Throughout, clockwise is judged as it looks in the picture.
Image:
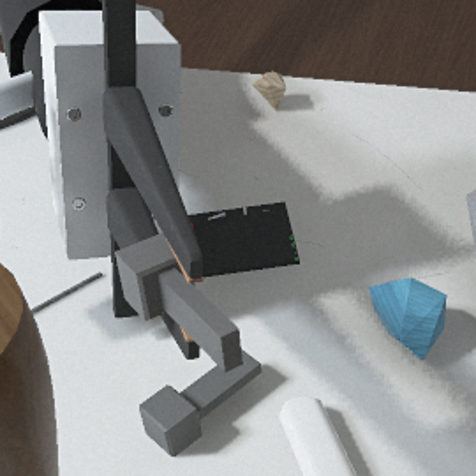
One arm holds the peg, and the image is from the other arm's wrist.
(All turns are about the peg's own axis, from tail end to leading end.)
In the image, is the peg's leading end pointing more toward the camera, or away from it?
Toward
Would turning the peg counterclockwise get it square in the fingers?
No
